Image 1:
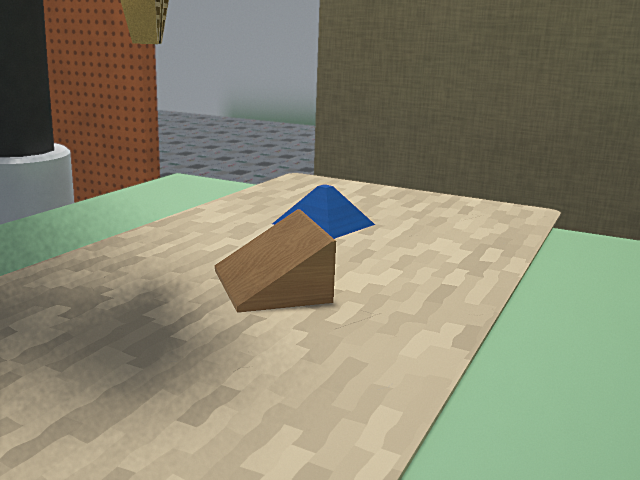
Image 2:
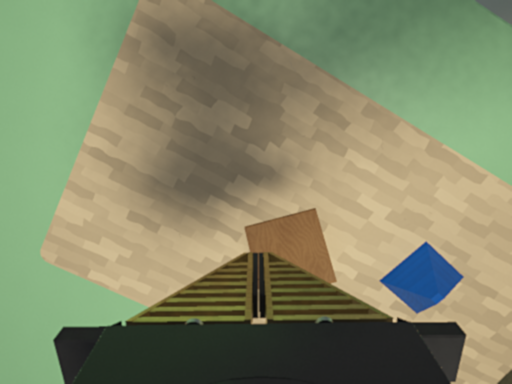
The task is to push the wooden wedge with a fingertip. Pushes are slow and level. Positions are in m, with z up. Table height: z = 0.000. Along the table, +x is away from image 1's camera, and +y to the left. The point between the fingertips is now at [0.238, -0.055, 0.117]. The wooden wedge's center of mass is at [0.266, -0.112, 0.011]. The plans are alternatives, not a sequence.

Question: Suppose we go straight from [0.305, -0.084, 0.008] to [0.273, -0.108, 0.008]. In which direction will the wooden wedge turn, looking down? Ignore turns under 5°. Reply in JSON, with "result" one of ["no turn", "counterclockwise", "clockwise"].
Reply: {"result": "no turn"}

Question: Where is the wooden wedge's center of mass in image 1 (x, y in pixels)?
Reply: [283, 264]

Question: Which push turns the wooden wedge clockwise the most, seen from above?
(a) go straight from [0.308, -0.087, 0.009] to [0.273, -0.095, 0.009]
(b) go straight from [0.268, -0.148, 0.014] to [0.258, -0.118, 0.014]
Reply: (b)
